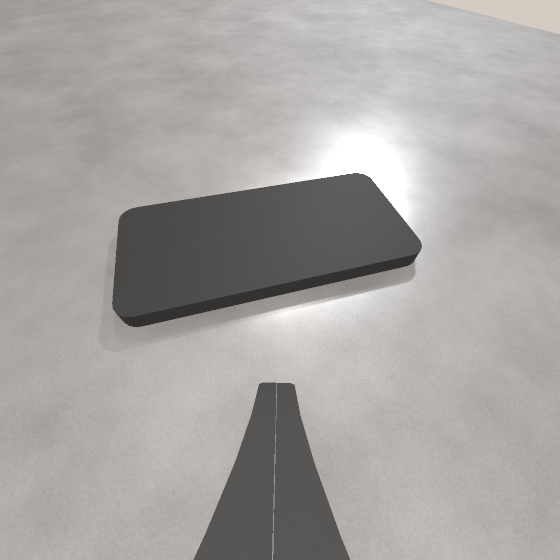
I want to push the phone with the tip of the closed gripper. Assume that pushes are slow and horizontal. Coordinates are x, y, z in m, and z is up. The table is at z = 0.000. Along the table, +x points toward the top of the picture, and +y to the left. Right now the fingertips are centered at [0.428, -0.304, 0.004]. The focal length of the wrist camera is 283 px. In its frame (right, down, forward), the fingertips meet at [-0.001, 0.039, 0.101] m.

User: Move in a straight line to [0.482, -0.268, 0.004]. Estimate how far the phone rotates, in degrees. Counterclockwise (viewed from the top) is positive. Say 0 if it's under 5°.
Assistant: -15
